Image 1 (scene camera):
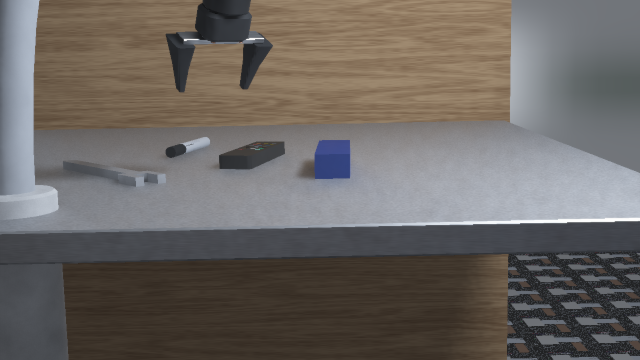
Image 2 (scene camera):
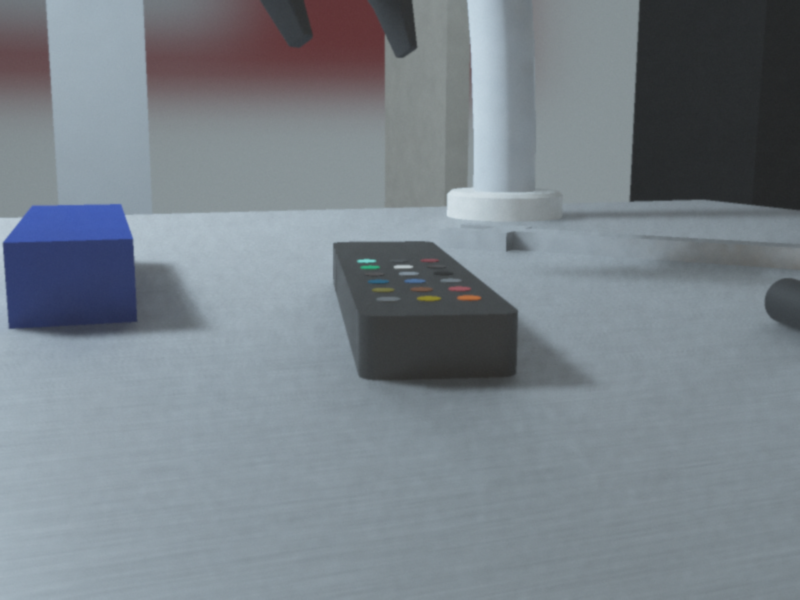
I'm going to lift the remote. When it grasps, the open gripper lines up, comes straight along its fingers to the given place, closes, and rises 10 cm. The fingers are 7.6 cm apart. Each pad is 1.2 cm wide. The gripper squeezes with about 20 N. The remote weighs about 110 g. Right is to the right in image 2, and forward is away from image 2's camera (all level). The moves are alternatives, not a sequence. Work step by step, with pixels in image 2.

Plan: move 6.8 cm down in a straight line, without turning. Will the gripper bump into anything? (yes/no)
Path of the gripper's tip: (357, 48) to (358, 182)
Height above the table: 10.7 cm to 3.9 cm
Nothing is in the way.
Answer: no

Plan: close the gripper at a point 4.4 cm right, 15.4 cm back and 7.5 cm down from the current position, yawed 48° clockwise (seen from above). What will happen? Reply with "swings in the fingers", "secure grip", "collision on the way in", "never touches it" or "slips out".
Open fingertips: (355, 225) and (562, 224)
Their height above the table: 3.3 cm
Way in: clear.
Between the pads: nothing. They close 1.3 cm short of it.
Answer: never touches it
